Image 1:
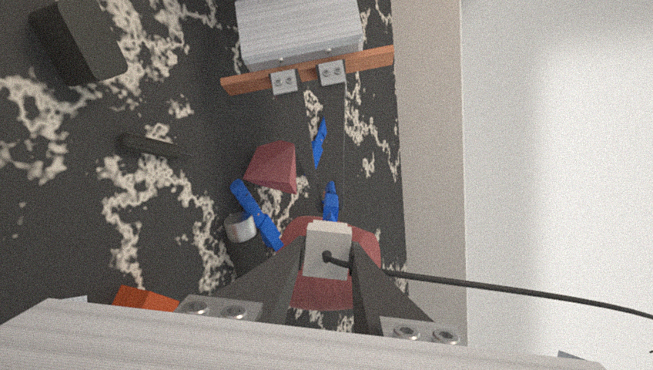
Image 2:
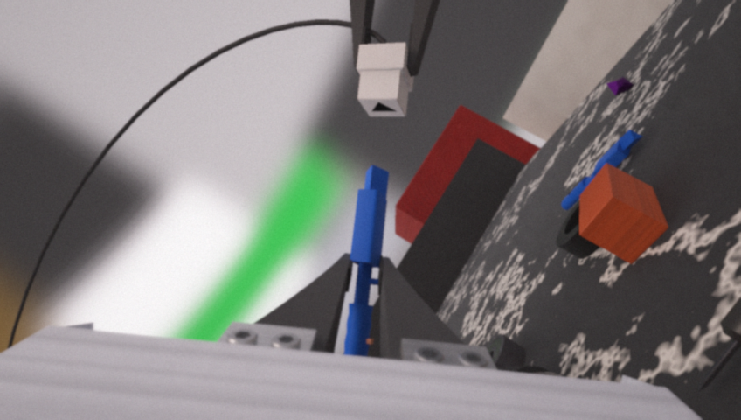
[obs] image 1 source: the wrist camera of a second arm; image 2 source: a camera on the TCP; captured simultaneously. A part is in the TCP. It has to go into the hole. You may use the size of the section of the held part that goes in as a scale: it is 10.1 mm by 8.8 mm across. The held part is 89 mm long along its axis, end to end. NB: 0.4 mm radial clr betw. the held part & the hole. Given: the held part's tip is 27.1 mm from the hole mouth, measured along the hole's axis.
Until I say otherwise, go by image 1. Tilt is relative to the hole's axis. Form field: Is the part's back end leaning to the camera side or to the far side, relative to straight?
The back end leans 5° to the camera side.
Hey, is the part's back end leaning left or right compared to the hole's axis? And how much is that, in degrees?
left, 1°
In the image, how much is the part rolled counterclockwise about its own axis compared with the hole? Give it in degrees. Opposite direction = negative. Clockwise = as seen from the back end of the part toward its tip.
0
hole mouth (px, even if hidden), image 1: (328, 239)
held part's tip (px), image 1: (329, 226)
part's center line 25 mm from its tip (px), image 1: (330, 212)
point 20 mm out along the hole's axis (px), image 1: (329, 229)
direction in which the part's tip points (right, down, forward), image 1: [-0.02, 0.23, -0.97]
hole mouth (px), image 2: (382, 108)
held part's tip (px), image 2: (376, 169)
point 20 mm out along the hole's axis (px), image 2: (377, 152)
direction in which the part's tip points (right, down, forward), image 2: [0.11, -0.97, 0.24]
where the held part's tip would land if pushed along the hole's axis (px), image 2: (382, 108)
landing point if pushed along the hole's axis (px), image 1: (328, 239)
